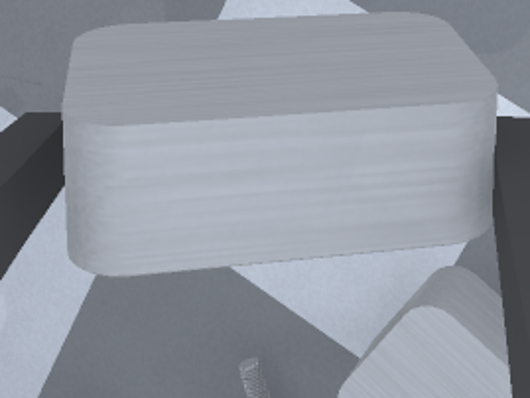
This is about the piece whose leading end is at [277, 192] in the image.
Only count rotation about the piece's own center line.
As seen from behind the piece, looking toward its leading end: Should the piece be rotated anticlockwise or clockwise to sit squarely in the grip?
clockwise
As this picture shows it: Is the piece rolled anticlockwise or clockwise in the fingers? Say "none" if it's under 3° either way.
anticlockwise
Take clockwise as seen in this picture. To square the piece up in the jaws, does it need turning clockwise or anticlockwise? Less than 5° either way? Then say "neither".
clockwise
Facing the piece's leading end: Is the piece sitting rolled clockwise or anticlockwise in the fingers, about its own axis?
clockwise
